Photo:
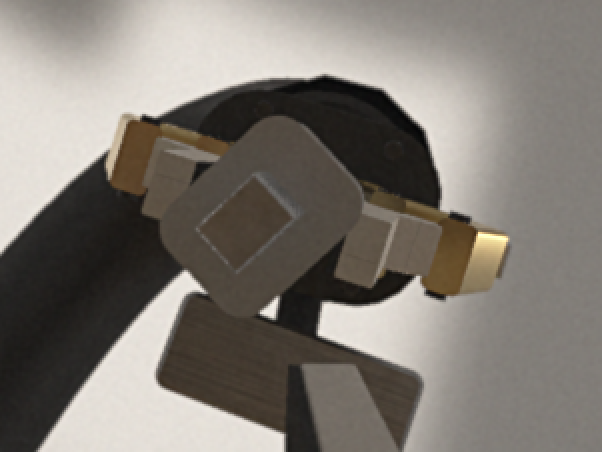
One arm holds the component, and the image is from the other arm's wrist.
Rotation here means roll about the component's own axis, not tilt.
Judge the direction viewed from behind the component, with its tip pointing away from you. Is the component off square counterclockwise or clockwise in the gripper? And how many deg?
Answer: counterclockwise, 30°
